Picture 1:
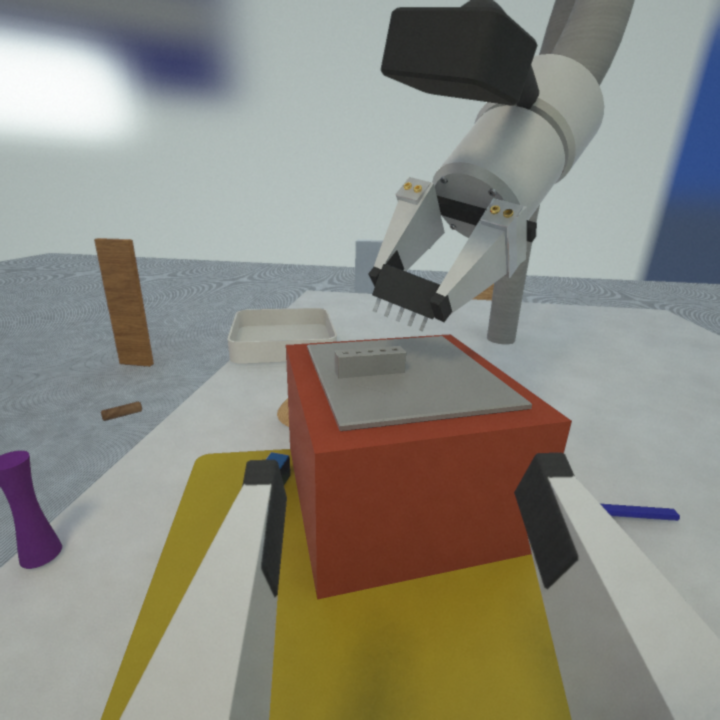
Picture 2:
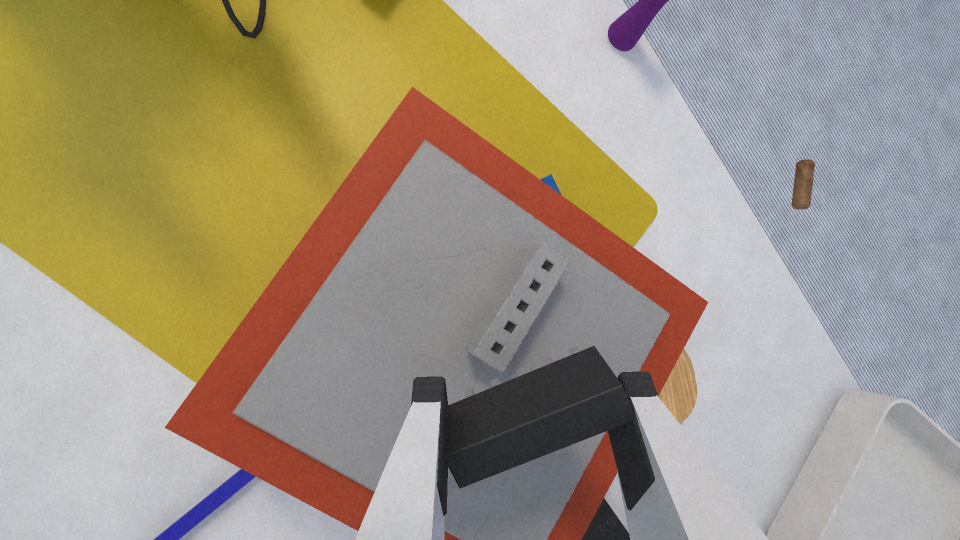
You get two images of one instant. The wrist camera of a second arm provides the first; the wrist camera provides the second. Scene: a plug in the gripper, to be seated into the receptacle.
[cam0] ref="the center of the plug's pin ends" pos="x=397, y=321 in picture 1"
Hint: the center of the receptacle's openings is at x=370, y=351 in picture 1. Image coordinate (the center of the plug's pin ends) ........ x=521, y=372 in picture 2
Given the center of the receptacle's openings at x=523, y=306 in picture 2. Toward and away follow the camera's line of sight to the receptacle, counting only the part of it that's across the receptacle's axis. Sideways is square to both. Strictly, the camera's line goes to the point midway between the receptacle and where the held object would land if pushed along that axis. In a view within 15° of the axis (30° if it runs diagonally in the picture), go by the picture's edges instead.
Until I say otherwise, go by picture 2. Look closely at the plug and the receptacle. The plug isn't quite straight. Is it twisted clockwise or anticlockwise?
clockwise
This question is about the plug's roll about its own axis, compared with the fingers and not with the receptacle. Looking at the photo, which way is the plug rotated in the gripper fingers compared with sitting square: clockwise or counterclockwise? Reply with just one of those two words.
counterclockwise
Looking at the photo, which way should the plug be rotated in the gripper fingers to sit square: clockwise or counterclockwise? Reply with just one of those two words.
clockwise
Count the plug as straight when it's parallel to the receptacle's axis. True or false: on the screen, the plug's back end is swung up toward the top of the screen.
False
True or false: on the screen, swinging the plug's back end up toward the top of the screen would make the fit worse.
False
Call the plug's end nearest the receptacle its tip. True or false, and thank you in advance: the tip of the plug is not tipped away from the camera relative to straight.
False
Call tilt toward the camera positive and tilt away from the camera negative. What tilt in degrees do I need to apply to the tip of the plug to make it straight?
+4°
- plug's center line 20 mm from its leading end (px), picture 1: x=409, y=291
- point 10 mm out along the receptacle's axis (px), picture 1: x=371, y=336
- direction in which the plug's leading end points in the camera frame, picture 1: [-0.33, 0.90, 0.27]
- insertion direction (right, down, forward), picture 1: [-0.02, 0.93, 0.37]
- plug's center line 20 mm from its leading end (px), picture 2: x=531, y=411
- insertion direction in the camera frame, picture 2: [-0.20, 0.05, 0.98]
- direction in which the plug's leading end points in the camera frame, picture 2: [-0.02, -0.22, 0.97]
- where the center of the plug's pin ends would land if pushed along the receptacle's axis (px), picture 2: x=505, y=362
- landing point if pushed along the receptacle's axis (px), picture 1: x=395, y=346
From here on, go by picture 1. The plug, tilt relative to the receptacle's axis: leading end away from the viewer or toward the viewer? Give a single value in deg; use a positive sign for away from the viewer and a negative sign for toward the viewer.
-6
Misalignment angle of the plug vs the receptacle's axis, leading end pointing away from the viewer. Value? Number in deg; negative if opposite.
-6
